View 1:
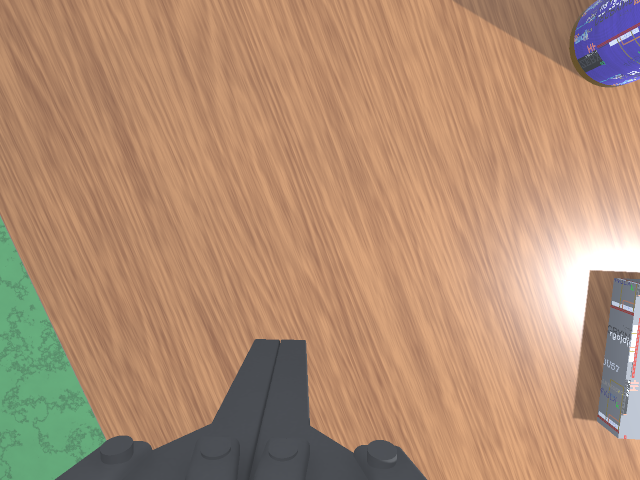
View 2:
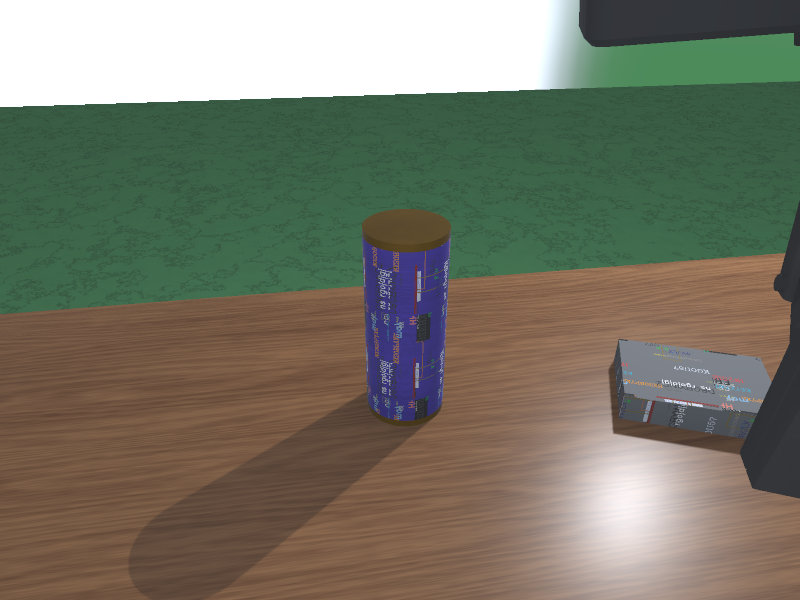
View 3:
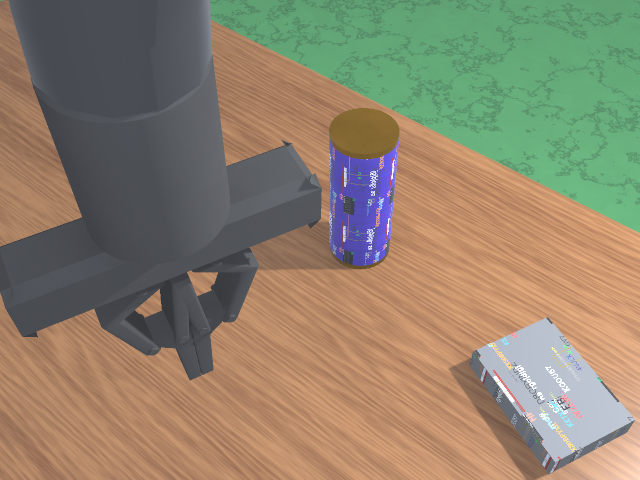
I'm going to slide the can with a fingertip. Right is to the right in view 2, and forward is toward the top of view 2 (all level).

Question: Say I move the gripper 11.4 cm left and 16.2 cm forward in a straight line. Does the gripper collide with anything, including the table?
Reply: No.
